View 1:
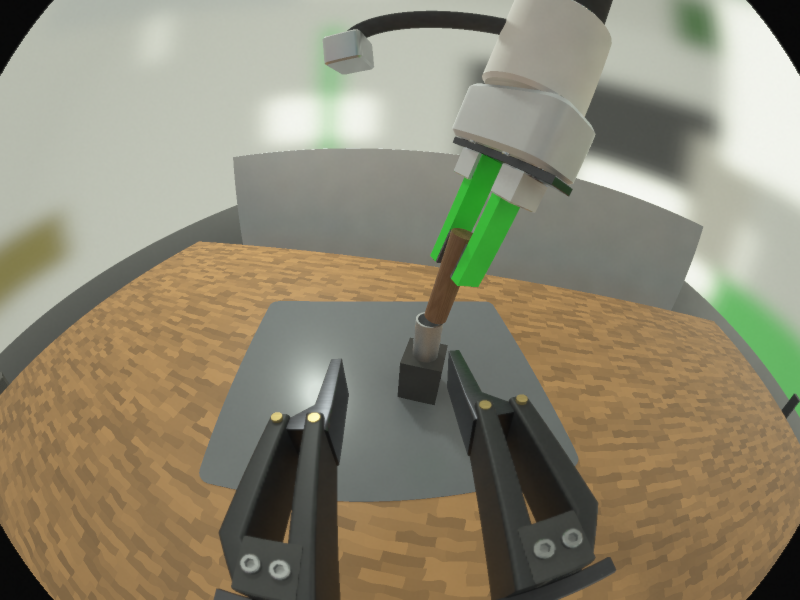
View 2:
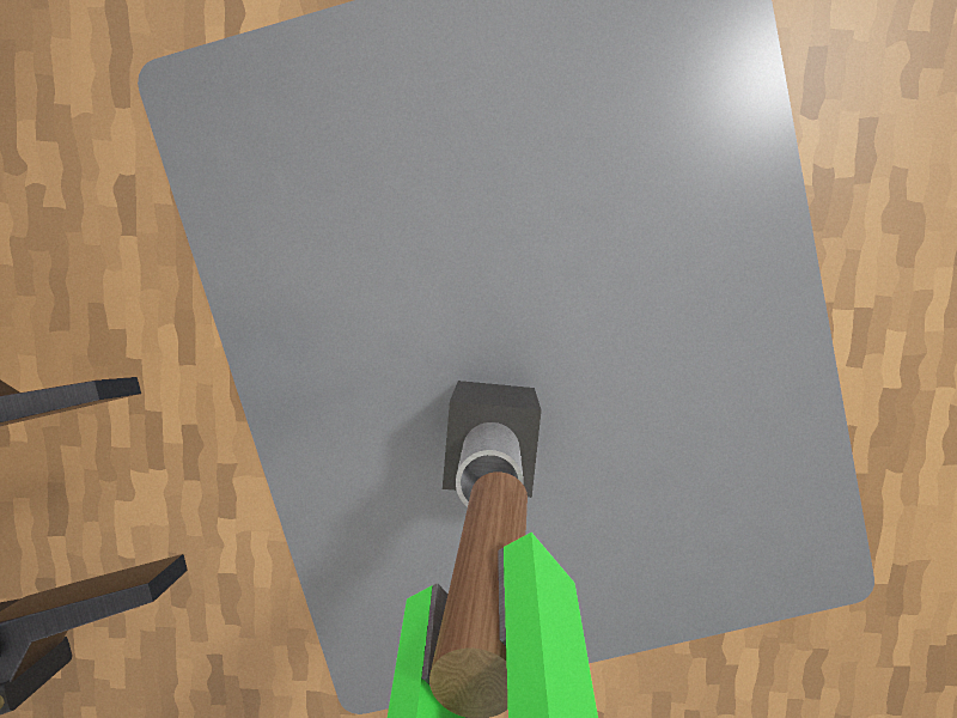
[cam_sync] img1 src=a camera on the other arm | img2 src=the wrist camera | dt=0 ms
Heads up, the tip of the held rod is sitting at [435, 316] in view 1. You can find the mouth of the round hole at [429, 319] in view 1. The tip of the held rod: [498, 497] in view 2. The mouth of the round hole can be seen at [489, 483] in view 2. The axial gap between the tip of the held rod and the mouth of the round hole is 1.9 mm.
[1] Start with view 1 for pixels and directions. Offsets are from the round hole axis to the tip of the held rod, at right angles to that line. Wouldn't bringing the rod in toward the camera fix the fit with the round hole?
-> Yes
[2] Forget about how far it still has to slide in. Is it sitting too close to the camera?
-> No
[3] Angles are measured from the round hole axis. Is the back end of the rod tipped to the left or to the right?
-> right
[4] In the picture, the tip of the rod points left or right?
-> left
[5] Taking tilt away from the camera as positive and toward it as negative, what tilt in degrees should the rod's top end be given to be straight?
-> +4°
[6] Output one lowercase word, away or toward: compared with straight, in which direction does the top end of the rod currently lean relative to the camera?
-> toward
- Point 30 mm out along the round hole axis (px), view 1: [433, 289]
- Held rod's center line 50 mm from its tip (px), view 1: [453, 267]
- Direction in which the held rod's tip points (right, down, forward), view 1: [-0.20, 0.78, 0.59]
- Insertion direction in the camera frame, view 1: [-0.05, 0.85, 0.52]
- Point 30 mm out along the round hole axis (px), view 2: [487, 517]
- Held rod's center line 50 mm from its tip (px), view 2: [485, 594]
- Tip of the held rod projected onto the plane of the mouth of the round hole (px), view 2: [498, 495]
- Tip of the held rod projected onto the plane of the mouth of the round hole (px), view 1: [435, 318]
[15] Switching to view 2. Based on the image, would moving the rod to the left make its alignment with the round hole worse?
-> No
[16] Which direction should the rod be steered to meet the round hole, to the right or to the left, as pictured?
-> It should be steered to the left.
